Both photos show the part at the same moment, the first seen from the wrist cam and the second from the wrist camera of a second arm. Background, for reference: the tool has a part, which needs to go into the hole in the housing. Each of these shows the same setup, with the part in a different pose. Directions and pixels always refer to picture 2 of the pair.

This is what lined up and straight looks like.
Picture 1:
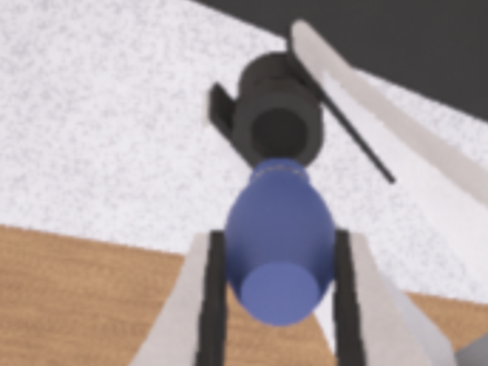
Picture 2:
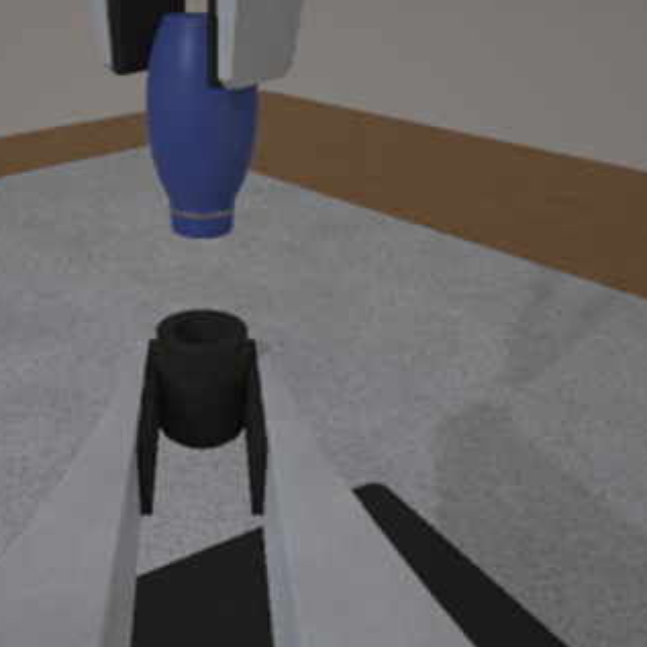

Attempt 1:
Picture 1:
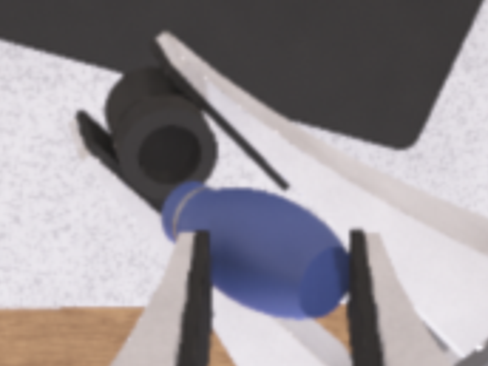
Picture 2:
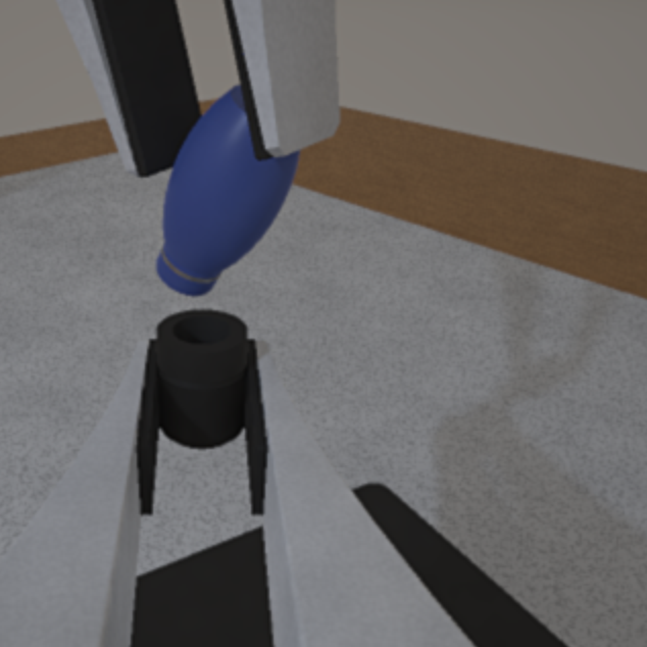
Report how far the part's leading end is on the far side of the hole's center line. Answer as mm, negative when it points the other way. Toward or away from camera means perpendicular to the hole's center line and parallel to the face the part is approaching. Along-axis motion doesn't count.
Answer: -3.9

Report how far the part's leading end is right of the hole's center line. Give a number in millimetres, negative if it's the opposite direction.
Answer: -3.3

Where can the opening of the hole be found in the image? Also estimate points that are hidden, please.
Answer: [202, 329]

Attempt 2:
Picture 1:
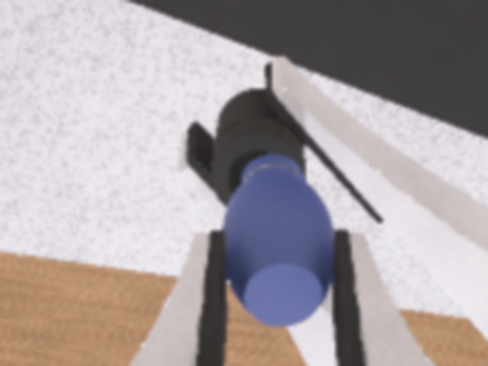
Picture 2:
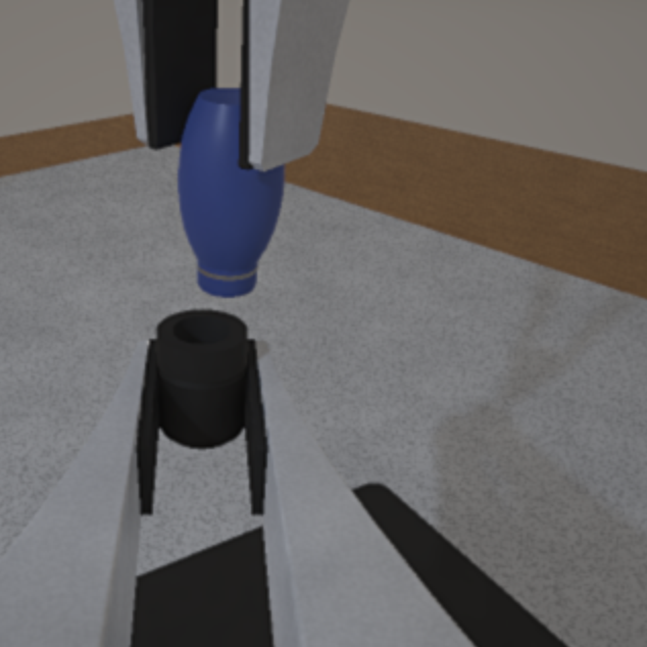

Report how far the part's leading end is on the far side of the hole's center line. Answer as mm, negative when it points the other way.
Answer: 1.6

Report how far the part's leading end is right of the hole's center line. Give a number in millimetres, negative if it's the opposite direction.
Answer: 4.7

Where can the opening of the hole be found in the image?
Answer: [202, 329]

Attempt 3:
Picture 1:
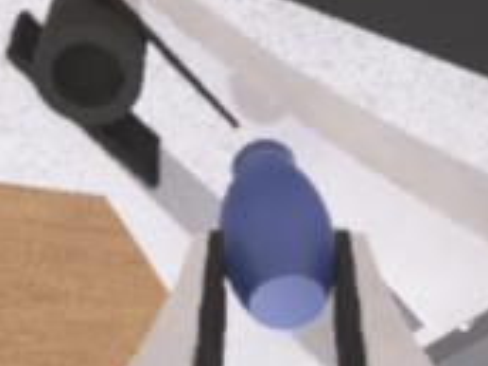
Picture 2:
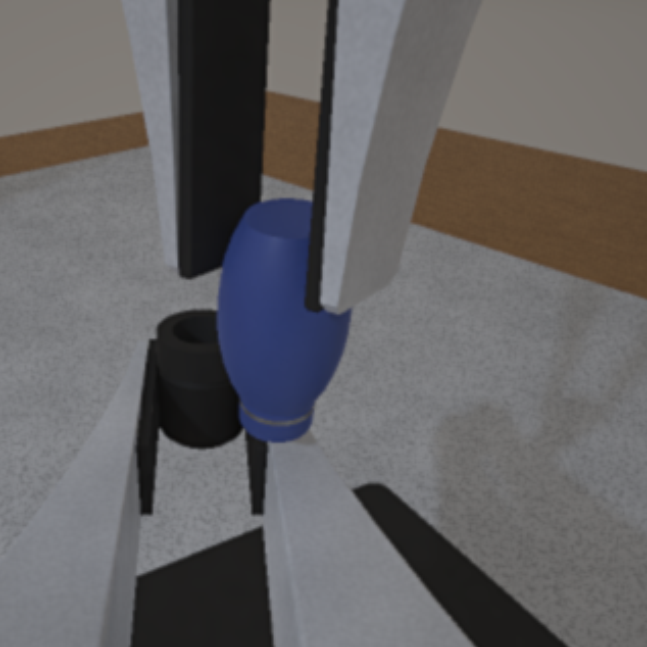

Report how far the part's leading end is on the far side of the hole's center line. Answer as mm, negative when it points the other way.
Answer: -31.0

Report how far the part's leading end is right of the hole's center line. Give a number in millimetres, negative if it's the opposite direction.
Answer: 13.6

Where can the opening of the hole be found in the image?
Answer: [202, 329]

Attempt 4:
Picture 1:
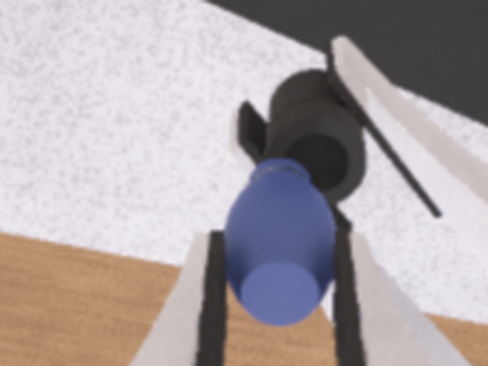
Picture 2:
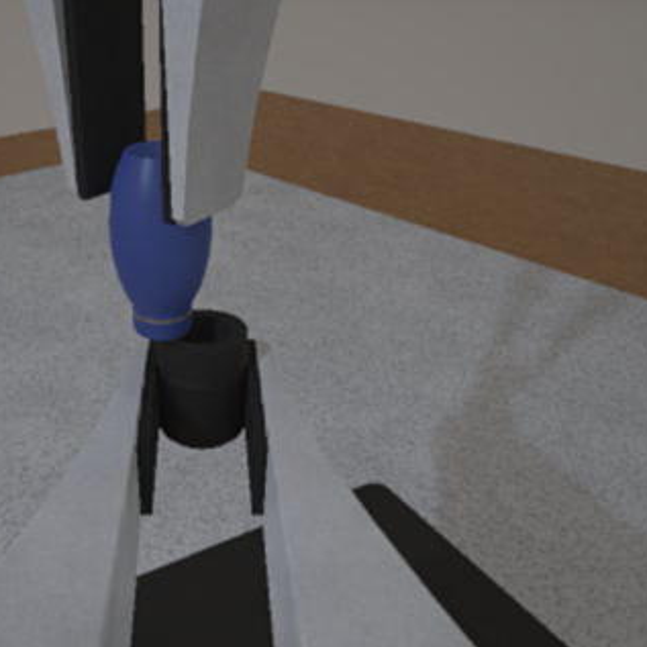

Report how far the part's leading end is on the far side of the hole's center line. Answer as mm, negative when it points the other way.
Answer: 0.8

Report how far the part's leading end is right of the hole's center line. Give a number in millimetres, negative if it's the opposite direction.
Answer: -7.9

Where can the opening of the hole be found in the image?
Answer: [202, 329]
